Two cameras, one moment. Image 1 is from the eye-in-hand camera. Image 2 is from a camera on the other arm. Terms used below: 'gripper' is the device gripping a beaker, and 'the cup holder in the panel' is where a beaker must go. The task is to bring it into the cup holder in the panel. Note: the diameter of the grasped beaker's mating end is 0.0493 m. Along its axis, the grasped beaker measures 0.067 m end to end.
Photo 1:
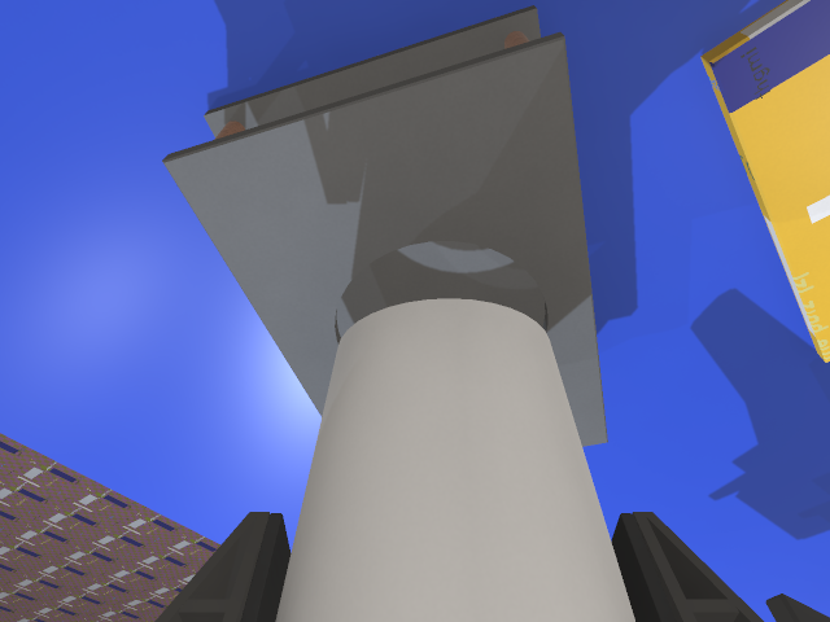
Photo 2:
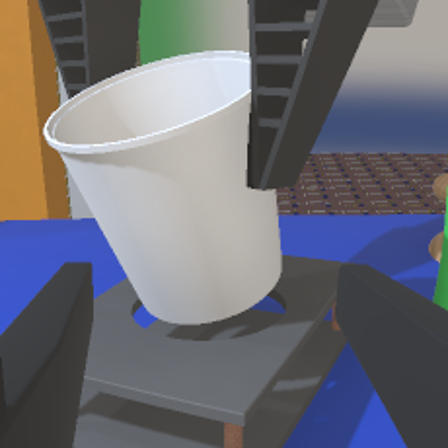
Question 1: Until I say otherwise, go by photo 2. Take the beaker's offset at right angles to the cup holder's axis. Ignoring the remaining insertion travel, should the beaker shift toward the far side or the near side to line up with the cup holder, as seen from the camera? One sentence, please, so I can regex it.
It should shift toward the near side.
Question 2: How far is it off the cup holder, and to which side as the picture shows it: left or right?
1 mm to the right
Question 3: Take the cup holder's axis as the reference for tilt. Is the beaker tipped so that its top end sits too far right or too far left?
left
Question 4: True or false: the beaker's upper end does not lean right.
true
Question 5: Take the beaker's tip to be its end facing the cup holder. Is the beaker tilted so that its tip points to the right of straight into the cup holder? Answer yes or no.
yes
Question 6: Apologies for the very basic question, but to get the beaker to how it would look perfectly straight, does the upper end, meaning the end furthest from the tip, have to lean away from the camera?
Yes
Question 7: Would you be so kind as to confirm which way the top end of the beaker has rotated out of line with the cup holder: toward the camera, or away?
Toward
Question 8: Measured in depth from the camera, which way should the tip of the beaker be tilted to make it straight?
Toward the camera
